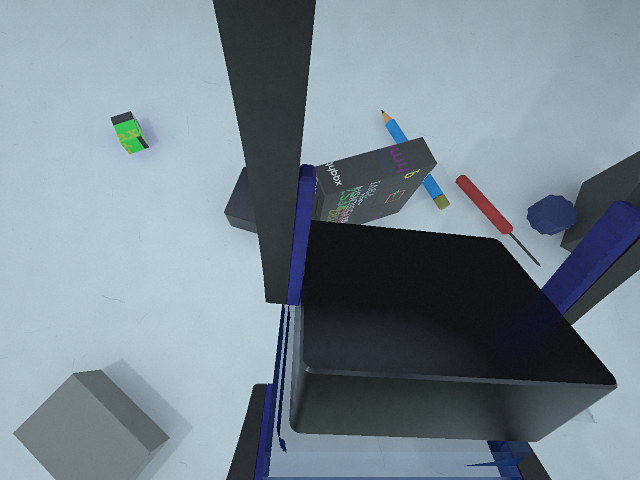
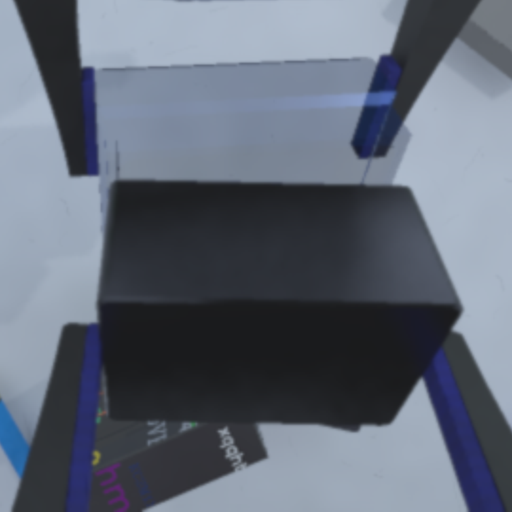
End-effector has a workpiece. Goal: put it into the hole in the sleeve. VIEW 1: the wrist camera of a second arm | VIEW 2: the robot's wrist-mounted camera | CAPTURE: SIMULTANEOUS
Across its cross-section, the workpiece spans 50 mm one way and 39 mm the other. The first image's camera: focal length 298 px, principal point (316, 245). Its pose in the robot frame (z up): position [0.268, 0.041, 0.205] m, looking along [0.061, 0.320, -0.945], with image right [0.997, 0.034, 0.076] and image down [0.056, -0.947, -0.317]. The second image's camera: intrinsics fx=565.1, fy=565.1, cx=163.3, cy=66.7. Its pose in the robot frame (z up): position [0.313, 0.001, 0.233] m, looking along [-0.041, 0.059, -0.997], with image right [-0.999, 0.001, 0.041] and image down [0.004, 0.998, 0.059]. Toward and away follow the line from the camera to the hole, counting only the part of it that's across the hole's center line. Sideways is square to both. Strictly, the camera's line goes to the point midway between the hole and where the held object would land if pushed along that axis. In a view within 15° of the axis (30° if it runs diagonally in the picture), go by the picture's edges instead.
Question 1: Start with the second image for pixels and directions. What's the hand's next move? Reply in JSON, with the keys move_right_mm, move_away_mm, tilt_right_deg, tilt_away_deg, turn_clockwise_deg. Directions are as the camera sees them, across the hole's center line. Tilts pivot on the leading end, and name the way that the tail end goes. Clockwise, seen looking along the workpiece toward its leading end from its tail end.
{"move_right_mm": 1.4, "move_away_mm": 3.9, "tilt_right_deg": 7, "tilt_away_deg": 2, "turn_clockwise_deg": 1}
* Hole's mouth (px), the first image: (380, 355)
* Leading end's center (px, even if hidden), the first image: (397, 347)
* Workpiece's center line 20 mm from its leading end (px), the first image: (426, 289)
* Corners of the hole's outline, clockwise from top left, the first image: (289, 297), (449, 297), (516, 441), (275, 441)
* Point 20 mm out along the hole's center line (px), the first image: (391, 305)
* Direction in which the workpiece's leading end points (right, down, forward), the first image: [-0.13, 0.79, 0.60]
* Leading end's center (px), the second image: (248, 251)
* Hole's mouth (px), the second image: (248, 223)
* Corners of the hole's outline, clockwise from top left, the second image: (118, 160), (398, 143), (347, 272), (120, 291)
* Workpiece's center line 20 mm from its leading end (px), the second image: (262, 362)
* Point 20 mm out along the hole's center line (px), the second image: (275, 318)
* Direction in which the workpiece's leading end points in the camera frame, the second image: [0.01, -0.60, 0.80]
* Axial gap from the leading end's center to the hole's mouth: 9 mm
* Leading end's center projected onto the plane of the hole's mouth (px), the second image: (238, 213)
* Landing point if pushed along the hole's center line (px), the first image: (391, 366)
